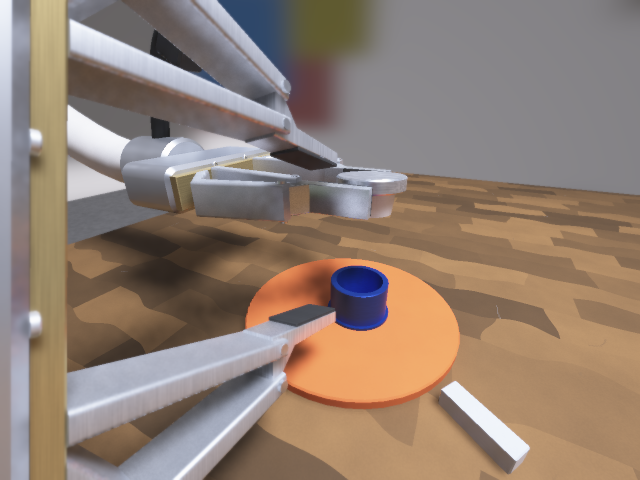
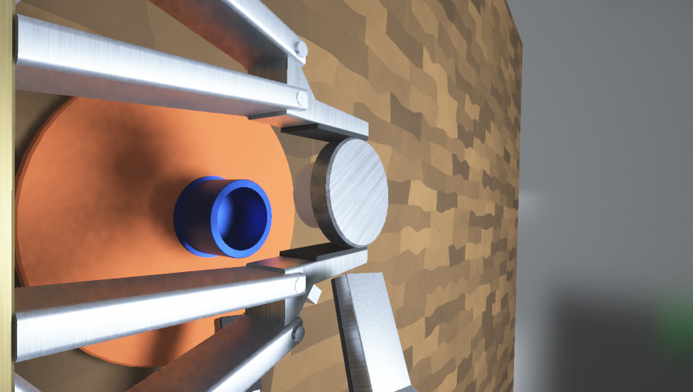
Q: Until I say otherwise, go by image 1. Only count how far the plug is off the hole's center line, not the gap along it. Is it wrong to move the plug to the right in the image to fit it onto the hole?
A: Yes
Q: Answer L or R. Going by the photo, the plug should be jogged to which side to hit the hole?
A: L
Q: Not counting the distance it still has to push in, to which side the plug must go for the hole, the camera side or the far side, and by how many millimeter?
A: To the camera side, 12 mm.
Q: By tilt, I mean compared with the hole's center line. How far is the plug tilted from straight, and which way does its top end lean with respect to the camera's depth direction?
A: 4 degrees, top end away from the camera
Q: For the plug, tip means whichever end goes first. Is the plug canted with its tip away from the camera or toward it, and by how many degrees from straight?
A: Tip toward the camera, 4°
